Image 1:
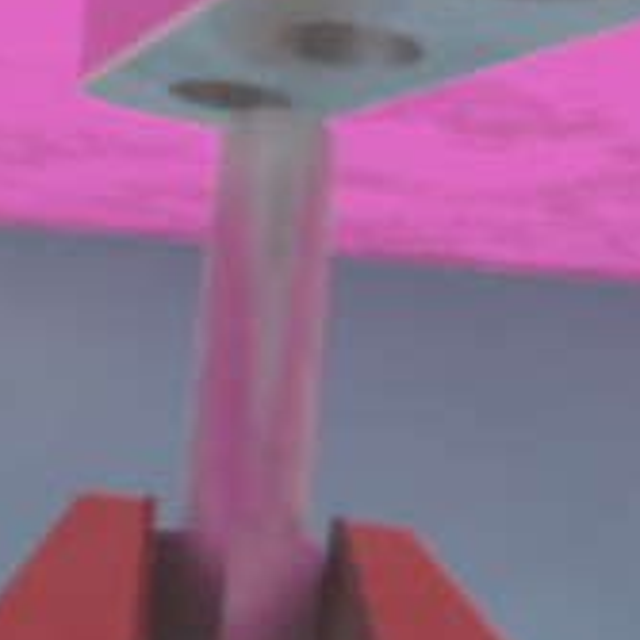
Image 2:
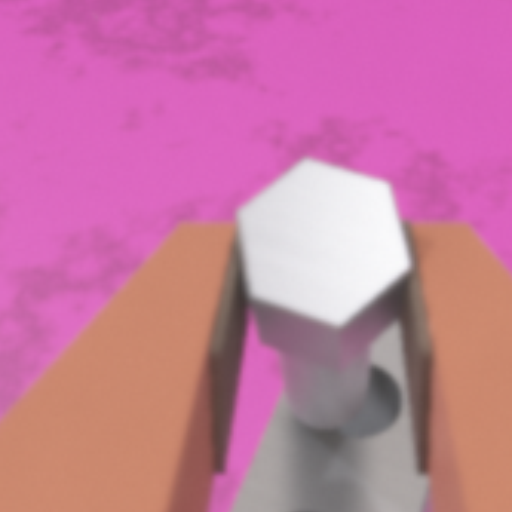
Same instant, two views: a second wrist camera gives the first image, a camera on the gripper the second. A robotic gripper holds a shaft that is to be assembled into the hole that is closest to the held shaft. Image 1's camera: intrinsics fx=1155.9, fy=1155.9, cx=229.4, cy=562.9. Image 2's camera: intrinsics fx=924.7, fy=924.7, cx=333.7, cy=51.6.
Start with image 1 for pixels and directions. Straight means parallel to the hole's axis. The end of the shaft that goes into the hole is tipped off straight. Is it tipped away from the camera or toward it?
away
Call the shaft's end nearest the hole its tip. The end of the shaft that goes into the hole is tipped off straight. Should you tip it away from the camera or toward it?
toward
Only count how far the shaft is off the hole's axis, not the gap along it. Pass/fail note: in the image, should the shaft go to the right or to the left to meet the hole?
To the left
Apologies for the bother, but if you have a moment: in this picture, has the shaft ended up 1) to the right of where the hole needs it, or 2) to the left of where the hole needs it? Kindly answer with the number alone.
1
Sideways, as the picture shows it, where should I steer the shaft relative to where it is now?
Further left
